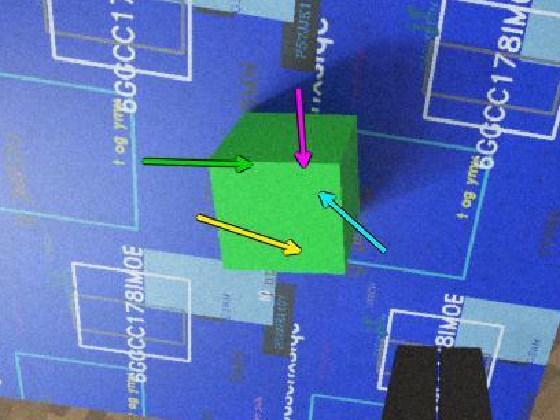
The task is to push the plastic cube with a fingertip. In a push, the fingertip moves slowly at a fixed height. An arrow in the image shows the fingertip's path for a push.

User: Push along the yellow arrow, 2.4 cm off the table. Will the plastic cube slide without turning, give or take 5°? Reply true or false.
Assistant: false
